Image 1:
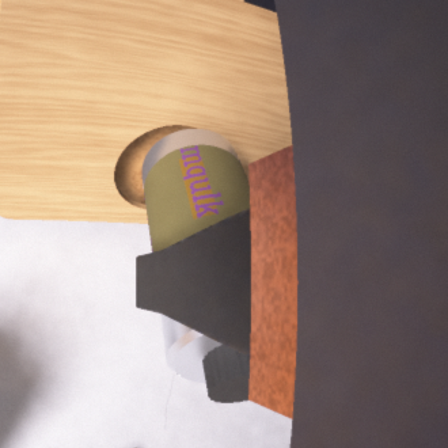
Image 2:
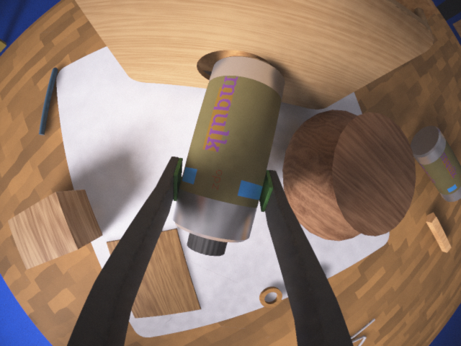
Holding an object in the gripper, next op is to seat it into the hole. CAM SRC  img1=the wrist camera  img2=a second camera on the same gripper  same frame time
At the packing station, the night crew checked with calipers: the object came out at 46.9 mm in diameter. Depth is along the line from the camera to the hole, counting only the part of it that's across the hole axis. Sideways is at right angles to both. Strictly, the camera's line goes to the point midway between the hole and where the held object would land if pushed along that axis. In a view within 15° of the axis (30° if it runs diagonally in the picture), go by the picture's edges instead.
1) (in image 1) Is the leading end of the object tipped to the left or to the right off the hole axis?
right
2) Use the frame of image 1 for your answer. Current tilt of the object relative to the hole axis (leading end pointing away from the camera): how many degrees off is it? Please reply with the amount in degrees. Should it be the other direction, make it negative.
4
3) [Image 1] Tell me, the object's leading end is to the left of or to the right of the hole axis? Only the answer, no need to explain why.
right
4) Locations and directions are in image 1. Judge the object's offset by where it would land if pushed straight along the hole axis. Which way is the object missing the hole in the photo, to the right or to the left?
It's missing it to the right.
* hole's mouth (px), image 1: [168, 171]
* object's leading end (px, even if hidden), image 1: [190, 167]
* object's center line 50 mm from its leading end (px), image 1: [210, 243]
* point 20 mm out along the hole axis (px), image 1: [179, 198]
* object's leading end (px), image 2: [249, 74]
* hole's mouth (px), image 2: [236, 72]
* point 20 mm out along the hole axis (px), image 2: [232, 98]
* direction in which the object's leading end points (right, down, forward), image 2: [0.24, -0.97, 0.03]
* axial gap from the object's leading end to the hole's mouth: 3.6 mm
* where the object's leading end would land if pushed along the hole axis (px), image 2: [249, 70]
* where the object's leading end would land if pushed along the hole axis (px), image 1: [188, 162]
